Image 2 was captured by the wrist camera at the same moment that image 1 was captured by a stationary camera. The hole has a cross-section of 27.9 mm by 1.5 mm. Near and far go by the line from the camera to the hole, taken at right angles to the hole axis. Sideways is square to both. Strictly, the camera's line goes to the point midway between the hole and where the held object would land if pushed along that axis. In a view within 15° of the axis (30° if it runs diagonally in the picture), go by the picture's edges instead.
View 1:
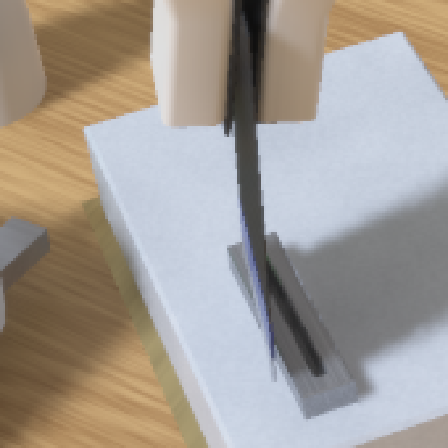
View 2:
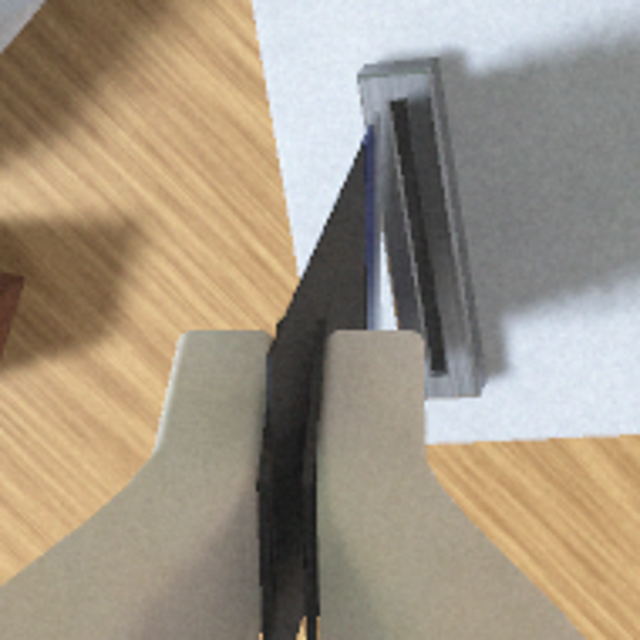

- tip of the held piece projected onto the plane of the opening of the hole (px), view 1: [260, 317]
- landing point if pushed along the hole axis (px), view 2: [380, 240]
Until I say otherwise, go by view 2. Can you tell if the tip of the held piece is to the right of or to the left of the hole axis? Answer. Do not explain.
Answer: left
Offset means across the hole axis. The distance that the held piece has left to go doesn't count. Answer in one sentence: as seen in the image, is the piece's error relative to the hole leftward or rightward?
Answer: Its error is leftward.
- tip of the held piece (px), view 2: [378, 243]
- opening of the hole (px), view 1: [287, 309]
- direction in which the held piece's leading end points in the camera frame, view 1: [-0.01, 0.80, 0.60]
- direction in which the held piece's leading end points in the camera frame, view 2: [0.12, -0.29, 0.95]
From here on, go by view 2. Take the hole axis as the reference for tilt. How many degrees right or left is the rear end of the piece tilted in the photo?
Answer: 5° right.
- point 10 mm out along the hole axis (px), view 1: [276, 253]
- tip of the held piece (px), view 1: [259, 313]
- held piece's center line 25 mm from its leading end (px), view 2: [338, 353]
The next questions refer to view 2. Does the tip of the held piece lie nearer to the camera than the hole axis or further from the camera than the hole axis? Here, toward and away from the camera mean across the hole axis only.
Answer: further
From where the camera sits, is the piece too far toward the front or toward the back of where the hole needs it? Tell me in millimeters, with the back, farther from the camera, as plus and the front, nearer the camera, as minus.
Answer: +2.2 mm
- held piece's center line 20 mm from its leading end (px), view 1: [249, 197]
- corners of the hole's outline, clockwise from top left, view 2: [389, 102], [404, 100], [446, 373], [431, 374]
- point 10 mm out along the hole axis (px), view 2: [396, 277]
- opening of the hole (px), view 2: [418, 240]
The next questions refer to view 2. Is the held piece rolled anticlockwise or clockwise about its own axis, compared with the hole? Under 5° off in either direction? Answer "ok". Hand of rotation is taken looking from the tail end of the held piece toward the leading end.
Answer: clockwise
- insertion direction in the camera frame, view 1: [0.08, 0.79, 0.60]
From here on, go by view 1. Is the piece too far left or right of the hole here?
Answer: left
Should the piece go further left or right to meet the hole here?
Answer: right
